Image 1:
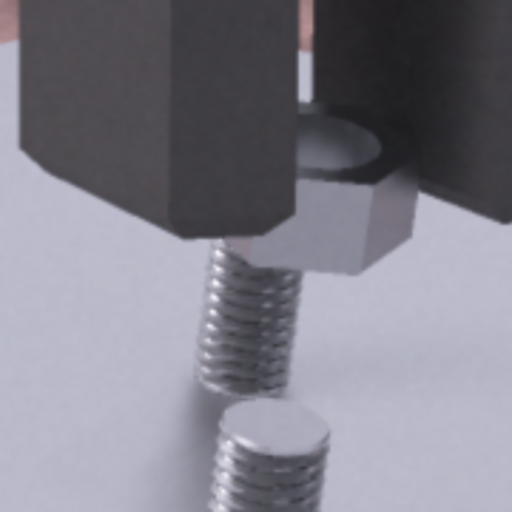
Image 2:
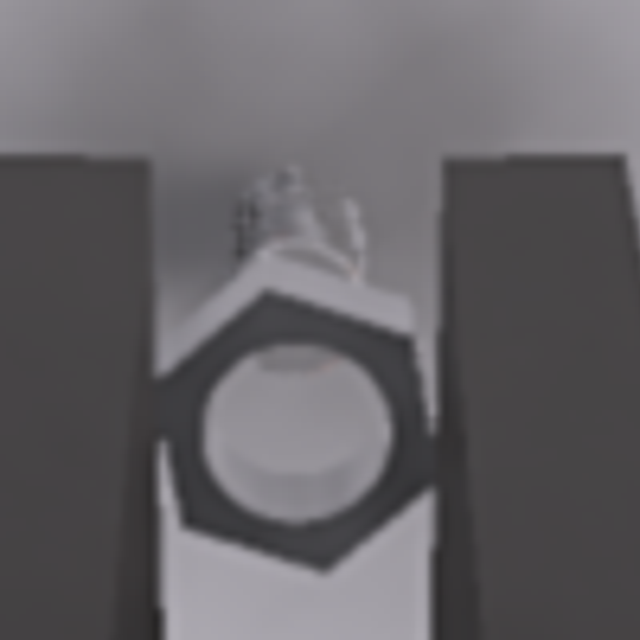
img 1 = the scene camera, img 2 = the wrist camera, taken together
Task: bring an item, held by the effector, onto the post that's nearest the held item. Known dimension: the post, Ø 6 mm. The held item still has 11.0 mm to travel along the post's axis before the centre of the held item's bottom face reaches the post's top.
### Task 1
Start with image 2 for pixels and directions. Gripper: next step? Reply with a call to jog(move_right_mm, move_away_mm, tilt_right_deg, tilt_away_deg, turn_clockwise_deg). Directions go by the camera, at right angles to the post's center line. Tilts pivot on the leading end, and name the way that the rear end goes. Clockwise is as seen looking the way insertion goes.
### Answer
jog(0.0, -0.1, 0, 0, 0)

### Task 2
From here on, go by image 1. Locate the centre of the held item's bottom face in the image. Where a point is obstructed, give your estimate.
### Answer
x=302, y=232

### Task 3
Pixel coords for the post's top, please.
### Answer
x=276, y=423

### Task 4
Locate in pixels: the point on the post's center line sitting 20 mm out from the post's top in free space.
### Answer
x=325, y=70

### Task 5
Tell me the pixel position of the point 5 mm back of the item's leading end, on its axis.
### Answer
x=314, y=142

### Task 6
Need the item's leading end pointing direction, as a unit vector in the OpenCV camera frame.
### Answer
[-0.09, 0.87, 0.49]

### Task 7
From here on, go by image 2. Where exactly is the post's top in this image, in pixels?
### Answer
x=296, y=310

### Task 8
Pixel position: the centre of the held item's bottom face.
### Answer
x=296, y=391

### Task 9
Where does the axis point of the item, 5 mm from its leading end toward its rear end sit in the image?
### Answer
x=296, y=432

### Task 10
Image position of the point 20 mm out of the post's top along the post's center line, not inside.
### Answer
x=296, y=466

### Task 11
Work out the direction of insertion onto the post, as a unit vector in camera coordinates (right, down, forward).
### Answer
[0.00, -0.14, 0.99]

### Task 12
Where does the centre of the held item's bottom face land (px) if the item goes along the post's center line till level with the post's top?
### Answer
x=296, y=312

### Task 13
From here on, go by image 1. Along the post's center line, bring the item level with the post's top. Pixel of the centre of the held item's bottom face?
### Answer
x=275, y=422
